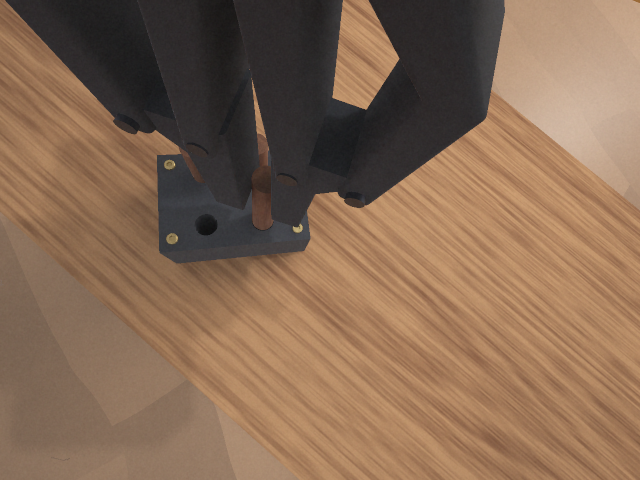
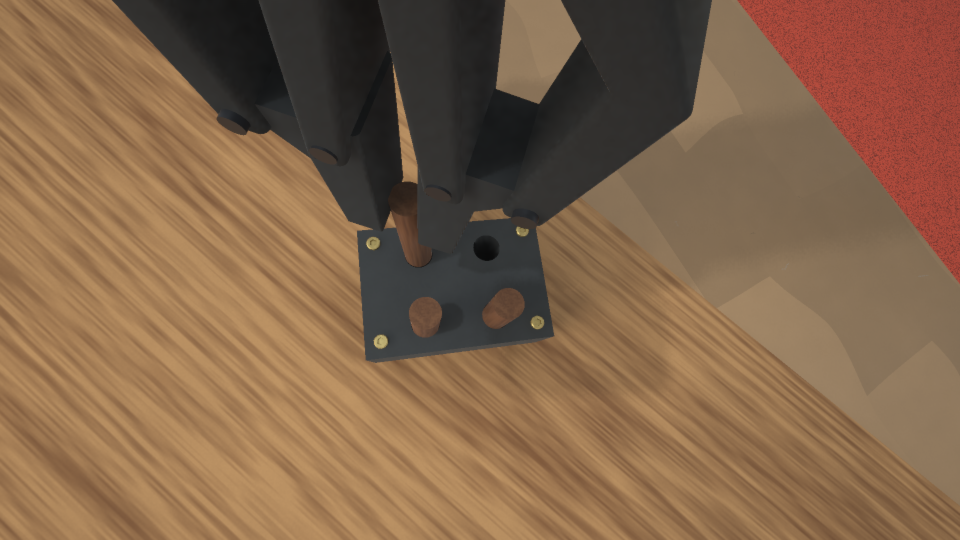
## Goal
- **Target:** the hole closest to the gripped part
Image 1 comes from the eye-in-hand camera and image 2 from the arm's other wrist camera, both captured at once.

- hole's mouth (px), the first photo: (262, 220)
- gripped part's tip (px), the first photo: (262, 219)
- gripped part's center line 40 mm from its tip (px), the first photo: (266, 187)
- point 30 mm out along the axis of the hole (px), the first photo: (261, 196)
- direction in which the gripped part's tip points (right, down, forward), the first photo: [-0.19, 0.22, 0.96]
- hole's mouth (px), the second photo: (418, 254)
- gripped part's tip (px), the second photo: (418, 254)
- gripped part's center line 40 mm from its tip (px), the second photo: (409, 209)
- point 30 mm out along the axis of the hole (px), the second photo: (416, 225)
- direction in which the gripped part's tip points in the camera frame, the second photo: [-0.08, 0.26, 0.96]
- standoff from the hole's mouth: 0.4 mm
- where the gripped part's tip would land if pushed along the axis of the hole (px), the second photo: (418, 254)
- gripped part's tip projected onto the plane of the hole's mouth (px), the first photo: (262, 220)
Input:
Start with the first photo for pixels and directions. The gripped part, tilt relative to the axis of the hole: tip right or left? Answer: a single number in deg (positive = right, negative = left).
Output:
-2
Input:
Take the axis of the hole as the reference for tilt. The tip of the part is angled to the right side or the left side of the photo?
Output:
It is angled to the left side.
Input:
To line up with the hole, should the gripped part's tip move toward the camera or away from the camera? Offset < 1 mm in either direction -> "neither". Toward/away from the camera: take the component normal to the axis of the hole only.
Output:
neither
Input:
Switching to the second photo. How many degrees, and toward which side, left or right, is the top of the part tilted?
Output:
2 degrees, left
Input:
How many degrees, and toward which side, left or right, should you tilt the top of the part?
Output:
2 degrees, right
